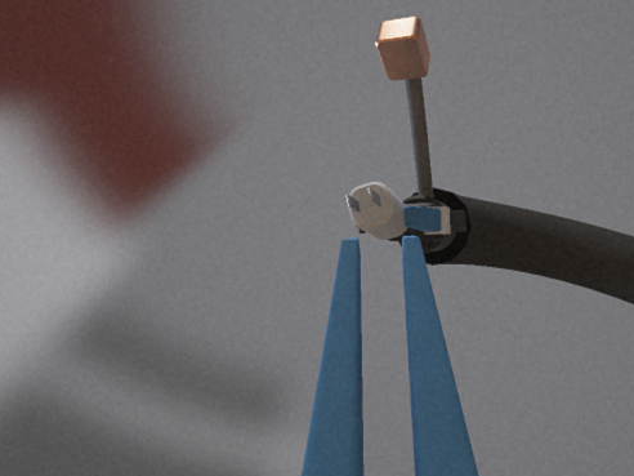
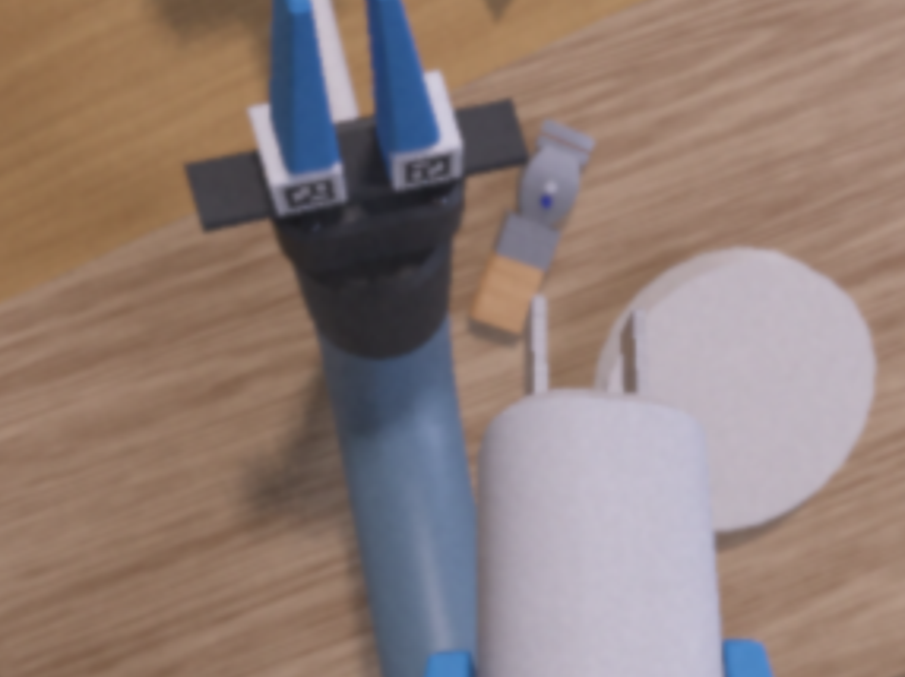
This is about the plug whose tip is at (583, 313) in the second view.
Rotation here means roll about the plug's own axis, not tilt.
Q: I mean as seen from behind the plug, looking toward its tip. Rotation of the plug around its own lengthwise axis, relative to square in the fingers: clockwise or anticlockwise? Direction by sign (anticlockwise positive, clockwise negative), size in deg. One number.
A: -15
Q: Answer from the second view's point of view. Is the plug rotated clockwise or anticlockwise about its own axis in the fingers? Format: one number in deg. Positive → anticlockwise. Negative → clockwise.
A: -15
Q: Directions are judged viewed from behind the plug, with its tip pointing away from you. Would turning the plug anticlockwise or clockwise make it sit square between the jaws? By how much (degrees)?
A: 15 deg anticlockwise
